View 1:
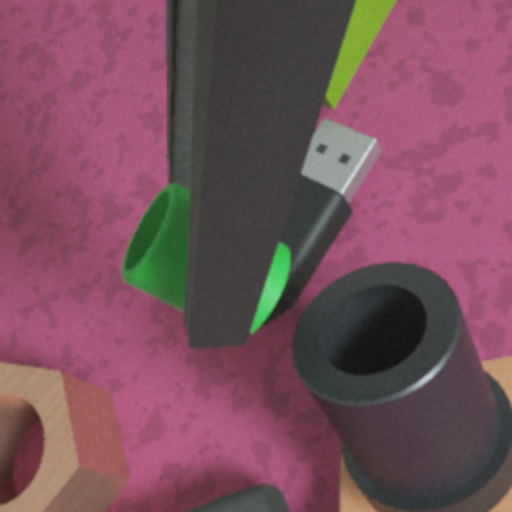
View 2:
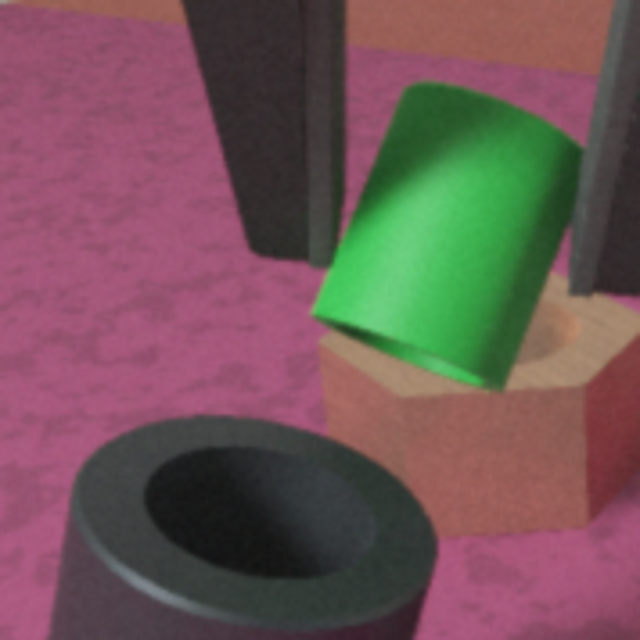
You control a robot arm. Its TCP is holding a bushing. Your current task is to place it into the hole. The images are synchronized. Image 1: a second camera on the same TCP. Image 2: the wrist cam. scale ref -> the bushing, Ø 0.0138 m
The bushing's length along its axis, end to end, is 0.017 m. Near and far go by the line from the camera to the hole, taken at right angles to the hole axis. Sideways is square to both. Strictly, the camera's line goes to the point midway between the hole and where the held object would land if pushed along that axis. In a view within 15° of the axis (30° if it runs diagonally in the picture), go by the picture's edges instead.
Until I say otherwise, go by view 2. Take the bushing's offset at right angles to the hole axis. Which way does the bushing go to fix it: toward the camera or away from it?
Toward the camera, 13 mm.
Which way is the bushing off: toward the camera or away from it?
Away from the camera, 13 mm.
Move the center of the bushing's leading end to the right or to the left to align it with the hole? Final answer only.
left
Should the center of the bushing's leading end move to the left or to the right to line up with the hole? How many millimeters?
left, 7 mm
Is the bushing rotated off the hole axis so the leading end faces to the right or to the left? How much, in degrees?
left, 8°
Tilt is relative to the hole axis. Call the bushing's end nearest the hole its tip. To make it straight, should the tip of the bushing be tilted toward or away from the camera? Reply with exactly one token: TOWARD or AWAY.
AWAY
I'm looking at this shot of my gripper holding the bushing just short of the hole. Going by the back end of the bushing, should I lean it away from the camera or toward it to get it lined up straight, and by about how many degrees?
Toward the camera, 32°
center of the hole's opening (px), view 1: (372, 328)
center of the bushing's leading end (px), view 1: (259, 291)
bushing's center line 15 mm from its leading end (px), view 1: (160, 238)
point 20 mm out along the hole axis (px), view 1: (319, 224)
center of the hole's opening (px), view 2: (261, 509)
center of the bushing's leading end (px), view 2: (408, 354)
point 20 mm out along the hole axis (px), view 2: (329, 216)
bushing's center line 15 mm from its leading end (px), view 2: (489, 150)
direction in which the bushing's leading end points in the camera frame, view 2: [-0.36, 0.93, -0.08]
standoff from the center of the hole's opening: 7 mm
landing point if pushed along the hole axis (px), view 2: (386, 435)
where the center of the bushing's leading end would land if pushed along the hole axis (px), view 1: (277, 320)
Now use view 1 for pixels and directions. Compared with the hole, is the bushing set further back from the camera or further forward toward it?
Further back
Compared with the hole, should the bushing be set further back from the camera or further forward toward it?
Further forward
